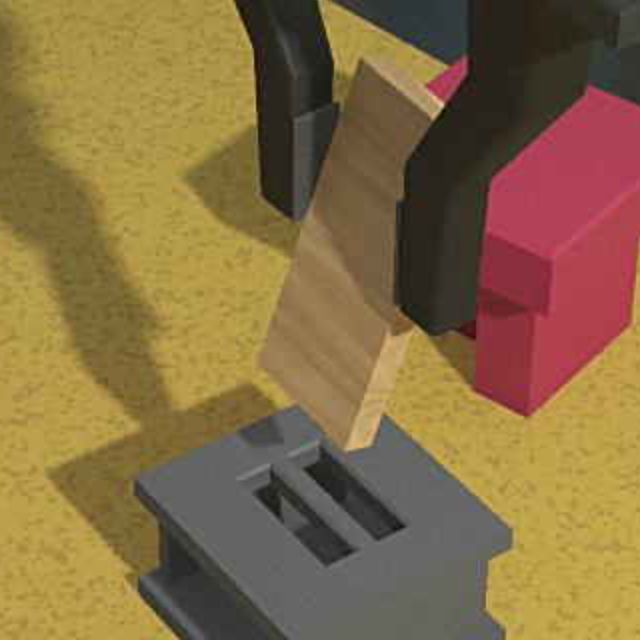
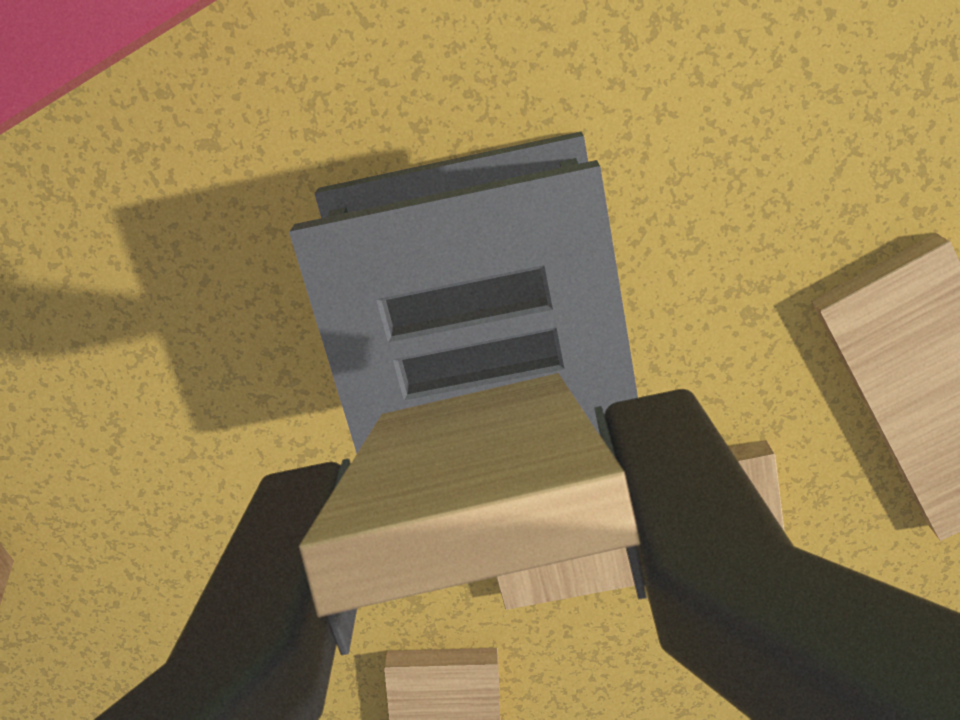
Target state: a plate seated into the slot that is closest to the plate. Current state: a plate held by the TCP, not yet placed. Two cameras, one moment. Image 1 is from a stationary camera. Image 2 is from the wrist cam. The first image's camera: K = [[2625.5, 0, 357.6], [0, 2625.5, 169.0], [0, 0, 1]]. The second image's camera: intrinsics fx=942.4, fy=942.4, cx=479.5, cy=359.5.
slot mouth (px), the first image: (297, 513)
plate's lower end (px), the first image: (312, 404)
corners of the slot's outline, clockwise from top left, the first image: (240, 478), (270, 464), (356, 548), (325, 563)
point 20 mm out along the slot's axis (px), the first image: (297, 426)
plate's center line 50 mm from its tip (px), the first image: (400, 154)
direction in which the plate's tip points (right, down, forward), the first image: [-0.29, 0.84, 0.45]
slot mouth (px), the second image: (478, 364)
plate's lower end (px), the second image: (474, 413)
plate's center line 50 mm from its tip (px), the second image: (471, 507)
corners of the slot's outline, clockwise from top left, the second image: (397, 362), (553, 331), (560, 366), (406, 396)
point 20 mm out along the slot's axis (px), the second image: (478, 420)
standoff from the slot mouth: 23.3 mm
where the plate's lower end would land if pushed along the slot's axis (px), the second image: (475, 348)
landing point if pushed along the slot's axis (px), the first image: (311, 506)
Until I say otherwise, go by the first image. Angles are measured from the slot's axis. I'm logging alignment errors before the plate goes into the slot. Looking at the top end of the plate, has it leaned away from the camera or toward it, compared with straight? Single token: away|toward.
away
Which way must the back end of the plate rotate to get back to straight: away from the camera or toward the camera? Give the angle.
Toward the camera, 7.1°
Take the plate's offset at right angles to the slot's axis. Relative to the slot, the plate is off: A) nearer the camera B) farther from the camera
B
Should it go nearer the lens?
Yes
